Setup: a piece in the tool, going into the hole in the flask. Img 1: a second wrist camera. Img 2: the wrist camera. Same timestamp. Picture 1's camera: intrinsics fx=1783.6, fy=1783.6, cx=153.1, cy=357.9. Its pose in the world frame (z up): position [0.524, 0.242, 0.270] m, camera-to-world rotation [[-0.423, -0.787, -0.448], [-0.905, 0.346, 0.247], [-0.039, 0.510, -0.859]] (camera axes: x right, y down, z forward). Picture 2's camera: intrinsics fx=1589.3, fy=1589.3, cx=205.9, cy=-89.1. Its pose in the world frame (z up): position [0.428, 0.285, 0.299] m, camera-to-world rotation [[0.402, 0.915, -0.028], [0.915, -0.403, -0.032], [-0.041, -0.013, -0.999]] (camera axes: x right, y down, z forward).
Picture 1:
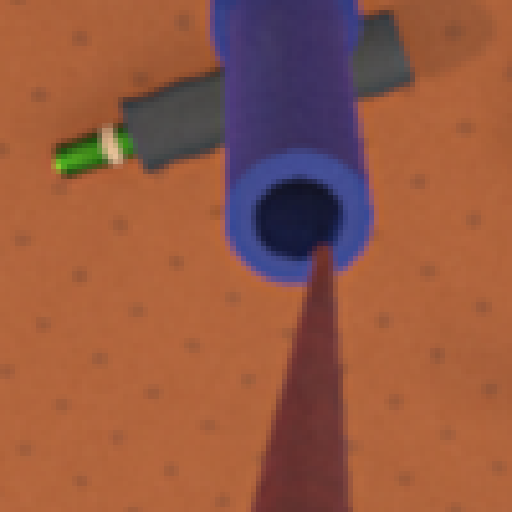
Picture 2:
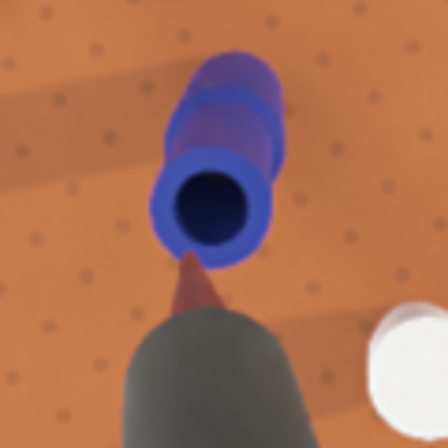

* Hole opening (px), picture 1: [298, 219]
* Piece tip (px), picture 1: [324, 254]
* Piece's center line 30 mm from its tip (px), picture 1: [307, 445]
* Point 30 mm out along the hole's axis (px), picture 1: [310, 387]
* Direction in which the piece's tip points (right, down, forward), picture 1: [0.12, -0.51, 0.85]
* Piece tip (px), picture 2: [189, 258]
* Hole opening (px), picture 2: [210, 208]
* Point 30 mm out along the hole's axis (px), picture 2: [198, 263]
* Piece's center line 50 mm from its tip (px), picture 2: [210, 398]
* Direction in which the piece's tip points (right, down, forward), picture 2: [-0.04, 0.01, 1.00]
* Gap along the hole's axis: 13.0 mm
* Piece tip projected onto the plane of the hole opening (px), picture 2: [195, 234]
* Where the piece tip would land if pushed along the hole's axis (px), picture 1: [318, 190]
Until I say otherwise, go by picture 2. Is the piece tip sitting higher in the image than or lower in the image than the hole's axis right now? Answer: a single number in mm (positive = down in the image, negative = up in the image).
3.0
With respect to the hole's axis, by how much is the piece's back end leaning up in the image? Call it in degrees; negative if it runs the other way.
0
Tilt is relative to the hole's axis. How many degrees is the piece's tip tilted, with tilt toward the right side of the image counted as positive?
-5°
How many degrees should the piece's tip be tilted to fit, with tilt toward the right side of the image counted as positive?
5°
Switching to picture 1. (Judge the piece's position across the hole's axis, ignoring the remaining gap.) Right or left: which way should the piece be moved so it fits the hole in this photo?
left
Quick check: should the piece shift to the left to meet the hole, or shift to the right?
It should shift to the left.
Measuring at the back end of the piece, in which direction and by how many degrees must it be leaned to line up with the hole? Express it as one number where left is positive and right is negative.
-5°
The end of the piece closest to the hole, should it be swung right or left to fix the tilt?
It should be swung left.
